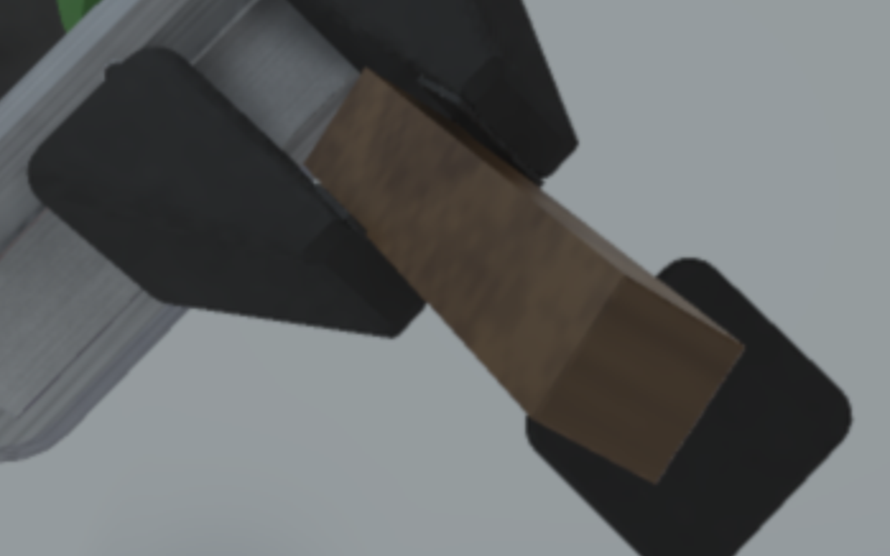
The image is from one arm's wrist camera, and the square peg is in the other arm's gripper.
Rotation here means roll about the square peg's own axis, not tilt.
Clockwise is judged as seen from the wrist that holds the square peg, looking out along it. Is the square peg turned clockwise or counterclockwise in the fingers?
Clockwise

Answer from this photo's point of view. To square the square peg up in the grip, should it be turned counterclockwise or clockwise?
Clockwise
